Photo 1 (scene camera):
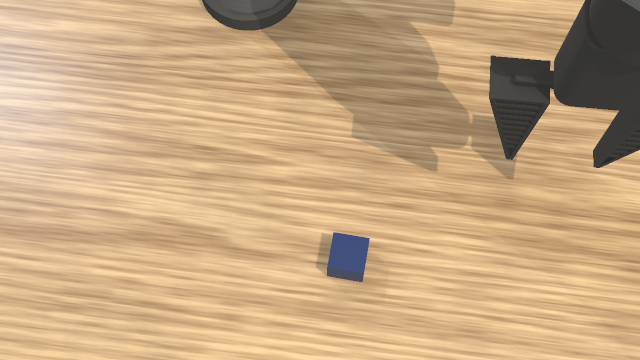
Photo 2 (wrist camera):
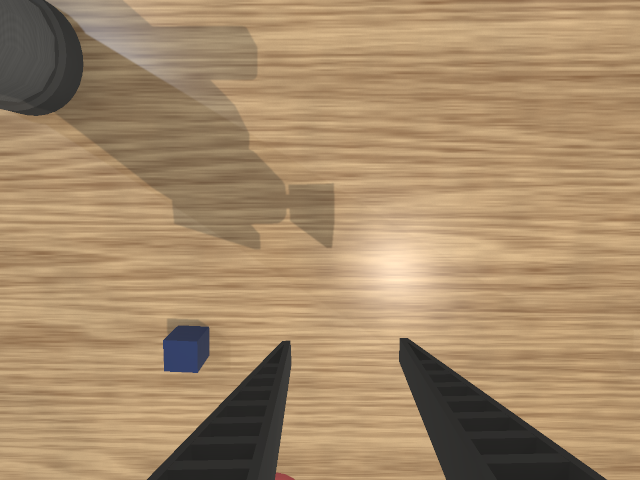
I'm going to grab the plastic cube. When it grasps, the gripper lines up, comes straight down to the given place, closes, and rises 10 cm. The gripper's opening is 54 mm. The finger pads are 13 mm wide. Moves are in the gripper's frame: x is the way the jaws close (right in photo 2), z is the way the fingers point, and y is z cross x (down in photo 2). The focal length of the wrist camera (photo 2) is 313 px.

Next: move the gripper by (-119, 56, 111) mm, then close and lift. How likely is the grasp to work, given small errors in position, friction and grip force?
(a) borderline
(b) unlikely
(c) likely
a

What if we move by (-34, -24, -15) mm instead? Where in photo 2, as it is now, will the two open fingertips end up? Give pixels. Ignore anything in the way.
(208, 321) and (331, 318)
